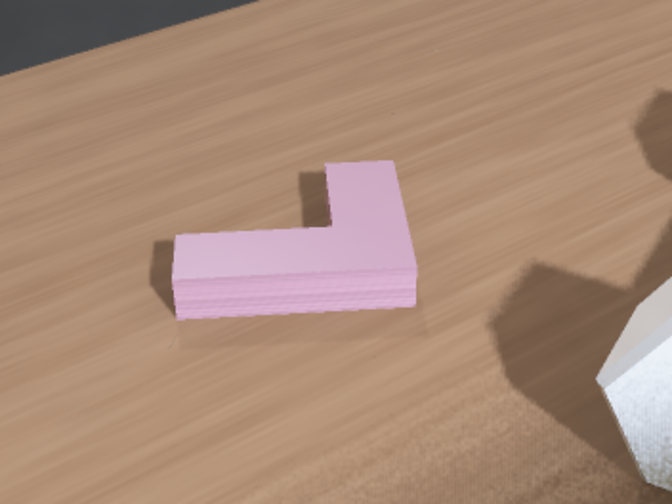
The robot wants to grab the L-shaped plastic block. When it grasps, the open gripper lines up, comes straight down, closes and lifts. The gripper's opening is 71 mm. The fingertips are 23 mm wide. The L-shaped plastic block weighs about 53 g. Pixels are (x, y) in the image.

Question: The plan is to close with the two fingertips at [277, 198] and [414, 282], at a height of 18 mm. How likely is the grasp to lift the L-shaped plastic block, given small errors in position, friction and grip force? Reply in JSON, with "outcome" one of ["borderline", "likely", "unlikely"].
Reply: {"outcome": "borderline"}
